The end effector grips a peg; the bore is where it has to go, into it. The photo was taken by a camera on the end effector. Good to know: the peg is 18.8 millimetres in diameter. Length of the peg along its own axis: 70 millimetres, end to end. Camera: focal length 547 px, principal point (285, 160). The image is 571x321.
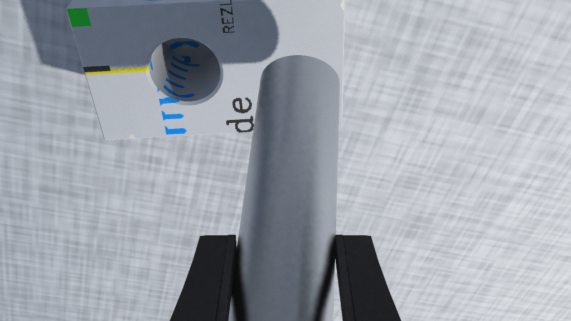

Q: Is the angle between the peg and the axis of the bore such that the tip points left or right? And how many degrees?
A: right, 4°
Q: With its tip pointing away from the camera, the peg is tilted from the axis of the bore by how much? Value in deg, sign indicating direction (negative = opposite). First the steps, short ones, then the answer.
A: Tip at (300, 84)
50 mm back along its center line: (283, 284)
If it were straight, that would be at (317, 232)
The difference has a component of 66.6 px farther from the camera
At about 4.05 px/mm, that's 66.6 / 4.05 = 16.4 mm
Its tail end leans asin(16.4 / 50) = 19° that way, so its tip points closer to the camera
=> -19
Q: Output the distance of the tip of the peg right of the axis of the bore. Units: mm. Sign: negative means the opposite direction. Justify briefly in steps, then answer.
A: Tip at (300, 84), bore at (184, 72)
Gap along the axis ≈ 19.1 mm
Pushed straight in, it lands at (296, 49)
Its miss has a component of 109.3 px right
Scale that way ≈ 3.76 px/mm
Offset = 109.3 / 3.76 = 29.1 mm
=> 29.1
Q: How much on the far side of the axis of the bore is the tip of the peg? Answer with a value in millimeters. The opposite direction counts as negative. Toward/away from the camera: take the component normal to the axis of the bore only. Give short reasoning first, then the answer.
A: Tip at (300, 84), bore at (184, 72)
Gap along the axis ≈ 19.1 mm
Pushed straight in, it lands at (296, 49)
Its miss has a component of 33.1 px closer to the camera
Scale that way ≈ 3.4 px/mm
Offset = 33.1 / 3.4 = 9.7 mm
=> -9.7
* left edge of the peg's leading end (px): (260, 78)
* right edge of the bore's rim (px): (220, 75)
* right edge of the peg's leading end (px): (339, 89)
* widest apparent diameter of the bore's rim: 73 px
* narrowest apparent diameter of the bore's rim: 62 px
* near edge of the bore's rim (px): (184, 39)
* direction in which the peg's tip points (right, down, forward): [0.08, -0.82, 0.57]
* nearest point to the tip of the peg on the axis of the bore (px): (175, 109)
